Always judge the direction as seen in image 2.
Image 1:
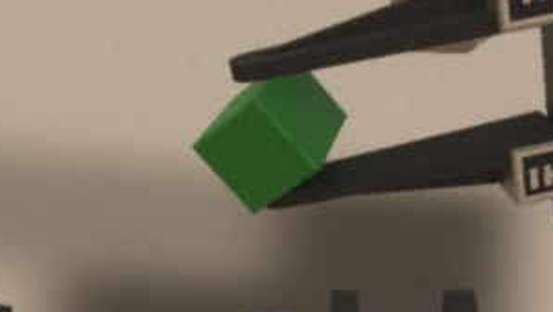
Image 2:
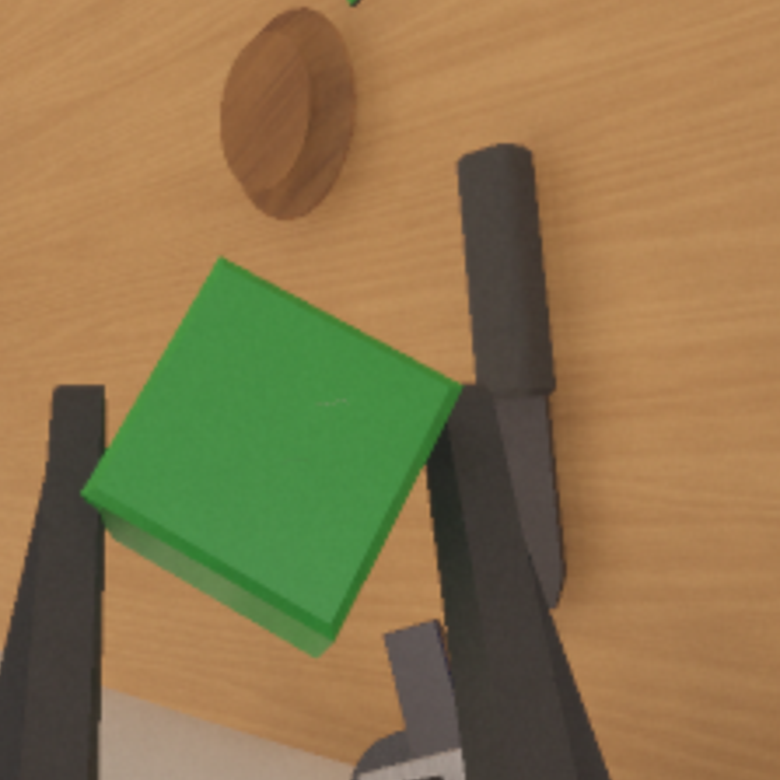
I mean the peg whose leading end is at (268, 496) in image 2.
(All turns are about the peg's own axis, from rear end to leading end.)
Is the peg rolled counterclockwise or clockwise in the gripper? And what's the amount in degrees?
Clockwise, 30°
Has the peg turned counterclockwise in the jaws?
No
